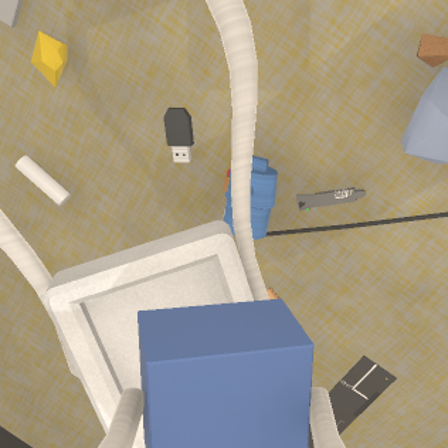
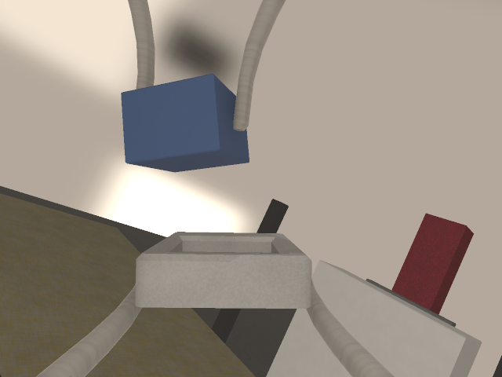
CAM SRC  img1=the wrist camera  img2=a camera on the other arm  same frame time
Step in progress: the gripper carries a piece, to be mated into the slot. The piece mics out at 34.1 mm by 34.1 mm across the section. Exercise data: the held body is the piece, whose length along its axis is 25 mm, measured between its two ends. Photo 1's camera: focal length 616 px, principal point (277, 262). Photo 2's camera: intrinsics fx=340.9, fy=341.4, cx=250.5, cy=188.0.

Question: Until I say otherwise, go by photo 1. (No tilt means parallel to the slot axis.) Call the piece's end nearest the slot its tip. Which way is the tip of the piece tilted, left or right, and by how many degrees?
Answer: Left, 7 degrees
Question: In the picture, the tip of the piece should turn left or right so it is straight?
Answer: right
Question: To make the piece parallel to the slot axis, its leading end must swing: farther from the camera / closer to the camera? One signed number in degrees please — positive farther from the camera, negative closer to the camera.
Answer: 1
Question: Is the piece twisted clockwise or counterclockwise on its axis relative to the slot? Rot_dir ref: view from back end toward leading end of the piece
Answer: Clockwise
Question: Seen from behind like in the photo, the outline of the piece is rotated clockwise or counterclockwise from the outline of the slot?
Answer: clockwise
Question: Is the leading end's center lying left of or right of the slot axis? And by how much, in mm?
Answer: 11 mm right
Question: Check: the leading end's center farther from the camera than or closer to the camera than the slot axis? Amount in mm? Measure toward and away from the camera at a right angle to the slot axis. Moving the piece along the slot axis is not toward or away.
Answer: 8 mm closer
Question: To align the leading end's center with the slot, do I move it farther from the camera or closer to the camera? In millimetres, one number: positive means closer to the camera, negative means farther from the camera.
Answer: -8
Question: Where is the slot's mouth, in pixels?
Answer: (169, 343)
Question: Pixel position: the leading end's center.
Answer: (211, 367)
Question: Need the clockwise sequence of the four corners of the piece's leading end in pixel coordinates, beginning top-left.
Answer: (139, 311), (279, 299), (275, 416), (145, 434)
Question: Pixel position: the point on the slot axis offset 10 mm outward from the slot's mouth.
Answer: (169, 359)
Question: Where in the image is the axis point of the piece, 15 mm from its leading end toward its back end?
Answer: (223, 401)
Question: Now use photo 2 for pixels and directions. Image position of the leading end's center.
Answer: (193, 163)
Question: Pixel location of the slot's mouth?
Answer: (225, 243)
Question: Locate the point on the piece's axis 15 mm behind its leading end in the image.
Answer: (190, 123)
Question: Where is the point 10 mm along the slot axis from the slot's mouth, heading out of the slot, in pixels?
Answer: (226, 217)
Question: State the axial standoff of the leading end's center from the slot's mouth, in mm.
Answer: 30
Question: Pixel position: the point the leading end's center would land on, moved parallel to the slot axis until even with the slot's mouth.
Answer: (191, 244)
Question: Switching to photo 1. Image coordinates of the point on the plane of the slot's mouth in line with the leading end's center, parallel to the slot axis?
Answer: (206, 317)
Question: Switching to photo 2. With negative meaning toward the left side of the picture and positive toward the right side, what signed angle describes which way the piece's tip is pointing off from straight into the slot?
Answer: +6°
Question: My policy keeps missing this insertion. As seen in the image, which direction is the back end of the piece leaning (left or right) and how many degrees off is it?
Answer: Left, 6 degrees
